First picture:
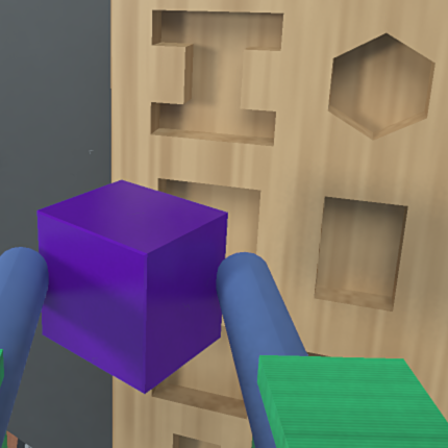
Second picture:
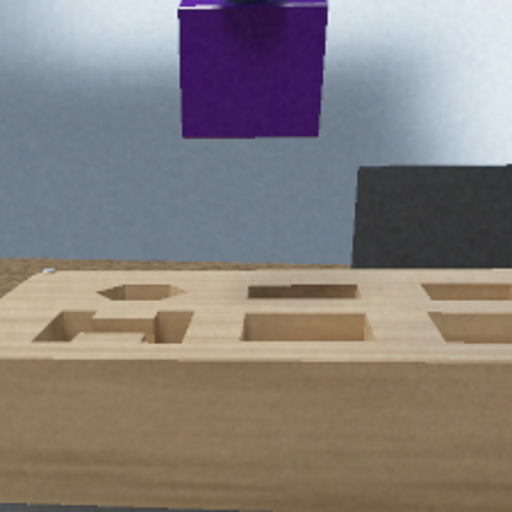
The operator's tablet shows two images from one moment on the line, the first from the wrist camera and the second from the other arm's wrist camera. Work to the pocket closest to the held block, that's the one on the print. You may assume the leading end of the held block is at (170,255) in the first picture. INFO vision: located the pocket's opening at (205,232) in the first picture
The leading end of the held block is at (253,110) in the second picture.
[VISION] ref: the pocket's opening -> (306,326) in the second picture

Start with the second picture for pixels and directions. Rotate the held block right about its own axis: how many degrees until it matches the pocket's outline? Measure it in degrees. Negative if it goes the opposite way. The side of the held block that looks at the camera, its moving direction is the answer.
0.6

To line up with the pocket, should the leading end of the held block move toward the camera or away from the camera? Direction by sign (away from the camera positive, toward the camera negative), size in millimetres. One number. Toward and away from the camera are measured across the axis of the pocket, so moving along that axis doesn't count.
-3.0

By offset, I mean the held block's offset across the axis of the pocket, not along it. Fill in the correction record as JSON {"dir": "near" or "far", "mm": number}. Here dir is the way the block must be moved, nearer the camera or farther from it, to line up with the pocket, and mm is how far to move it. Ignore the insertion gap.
{"dir": "near", "mm": 3.0}

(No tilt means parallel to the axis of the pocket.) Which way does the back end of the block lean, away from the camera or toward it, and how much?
Toward the camera, 21.7 degrees.

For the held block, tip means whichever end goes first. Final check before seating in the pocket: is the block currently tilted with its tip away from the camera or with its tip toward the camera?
It is tilted with its tip 21.7° away from the camera.

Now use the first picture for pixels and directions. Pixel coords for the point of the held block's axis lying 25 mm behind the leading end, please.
(97,294)

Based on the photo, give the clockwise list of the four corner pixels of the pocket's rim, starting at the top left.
(158,178), (260,190), (254,286), (156,270)

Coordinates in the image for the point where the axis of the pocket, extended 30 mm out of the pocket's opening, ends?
(180,272)

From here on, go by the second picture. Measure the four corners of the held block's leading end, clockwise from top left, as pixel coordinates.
(194,85), (318,83), (318,138), (182,139)

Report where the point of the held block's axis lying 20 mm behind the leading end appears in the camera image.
(255,19)

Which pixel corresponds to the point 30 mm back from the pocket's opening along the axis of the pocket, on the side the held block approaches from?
(312,203)

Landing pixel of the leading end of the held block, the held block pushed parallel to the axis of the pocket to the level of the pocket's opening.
(248,323)

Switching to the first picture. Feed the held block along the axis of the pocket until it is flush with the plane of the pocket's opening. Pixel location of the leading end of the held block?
(217,188)

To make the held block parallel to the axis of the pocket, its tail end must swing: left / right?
right

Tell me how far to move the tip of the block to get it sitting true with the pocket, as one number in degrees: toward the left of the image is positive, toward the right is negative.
21.7°

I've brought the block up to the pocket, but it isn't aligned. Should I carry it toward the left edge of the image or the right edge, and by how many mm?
The left edge, 3.0 mm
